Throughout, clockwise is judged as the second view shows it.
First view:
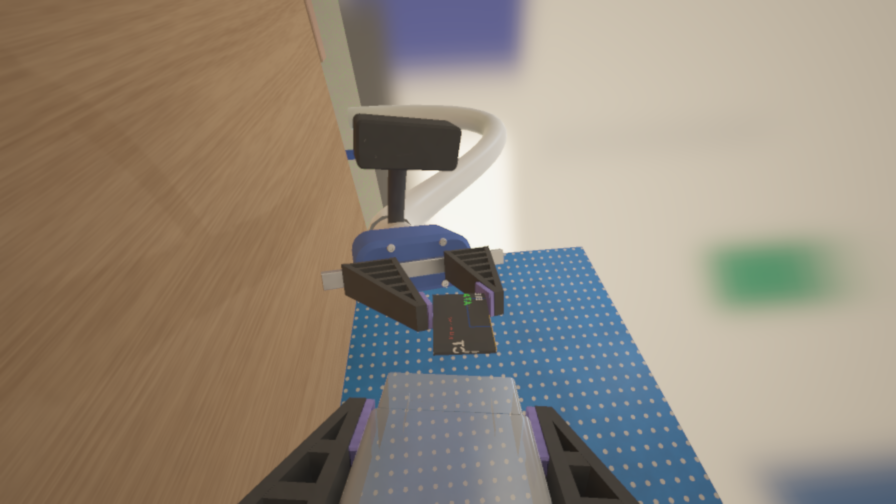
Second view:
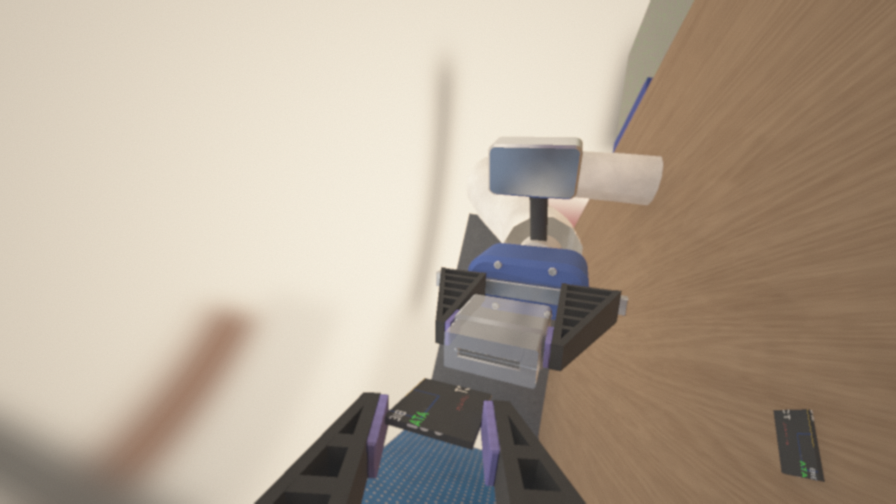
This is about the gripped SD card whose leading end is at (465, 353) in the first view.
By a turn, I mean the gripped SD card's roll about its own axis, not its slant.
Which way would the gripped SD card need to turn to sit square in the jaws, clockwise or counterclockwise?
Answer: Counterclockwise
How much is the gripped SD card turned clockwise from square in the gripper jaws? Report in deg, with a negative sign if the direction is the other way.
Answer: 4
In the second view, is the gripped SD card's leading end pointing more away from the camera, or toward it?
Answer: Away
